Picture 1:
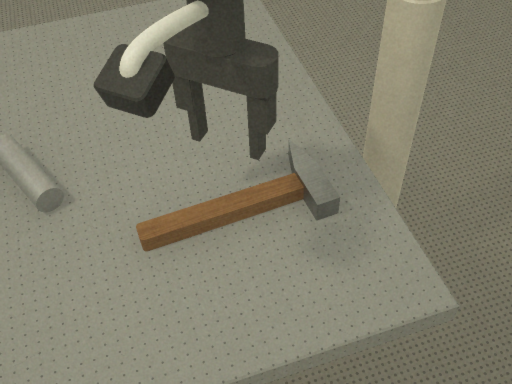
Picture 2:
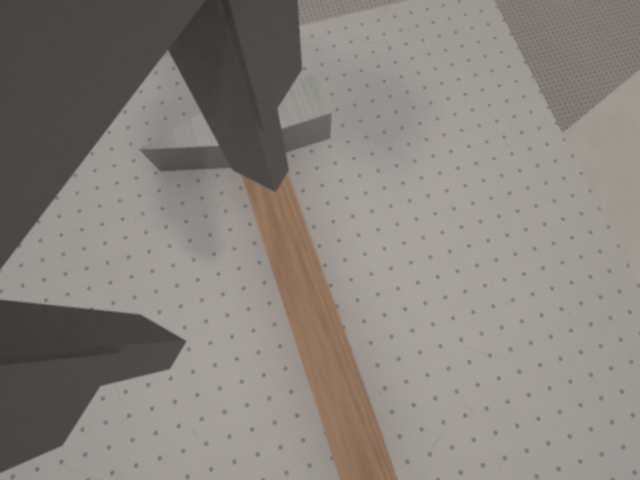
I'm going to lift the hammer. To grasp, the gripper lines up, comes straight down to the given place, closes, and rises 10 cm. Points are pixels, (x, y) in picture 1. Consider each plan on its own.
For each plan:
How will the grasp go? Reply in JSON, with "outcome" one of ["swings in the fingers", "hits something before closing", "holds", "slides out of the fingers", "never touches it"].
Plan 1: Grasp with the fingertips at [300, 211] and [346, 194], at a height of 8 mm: {"outcome": "holds"}
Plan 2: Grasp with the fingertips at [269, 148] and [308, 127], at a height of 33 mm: {"outcome": "never touches it"}
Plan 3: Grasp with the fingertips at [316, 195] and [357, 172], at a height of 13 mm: {"outcome": "hits something before closing"}
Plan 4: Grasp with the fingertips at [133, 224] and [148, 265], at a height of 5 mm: {"outcome": "swings in the fingers"}
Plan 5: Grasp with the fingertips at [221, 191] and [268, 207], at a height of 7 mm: {"outcome": "hits something before closing"}
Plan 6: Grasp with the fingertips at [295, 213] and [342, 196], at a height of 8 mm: {"outcome": "holds"}
